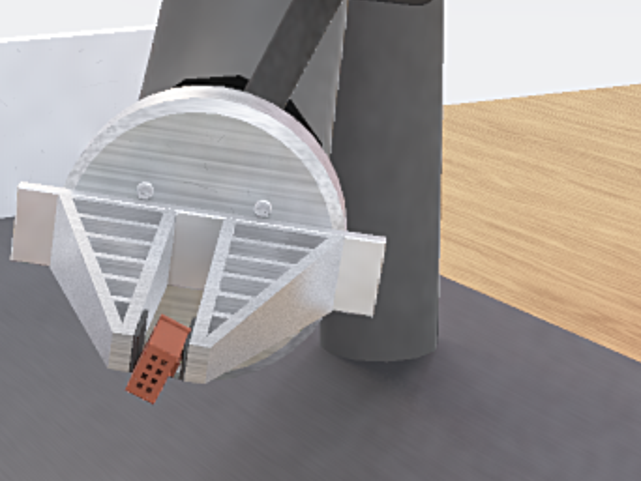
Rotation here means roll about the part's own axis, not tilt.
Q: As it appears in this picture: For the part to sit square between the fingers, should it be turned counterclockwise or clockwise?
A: Counterclockwise
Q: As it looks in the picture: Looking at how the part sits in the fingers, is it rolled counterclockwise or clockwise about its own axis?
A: Clockwise
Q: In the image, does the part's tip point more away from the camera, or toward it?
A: Toward
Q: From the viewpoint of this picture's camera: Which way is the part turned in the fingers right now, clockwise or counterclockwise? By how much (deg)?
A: Clockwise, 19°
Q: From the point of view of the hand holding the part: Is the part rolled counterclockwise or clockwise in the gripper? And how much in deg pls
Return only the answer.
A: Counterclockwise, 19°
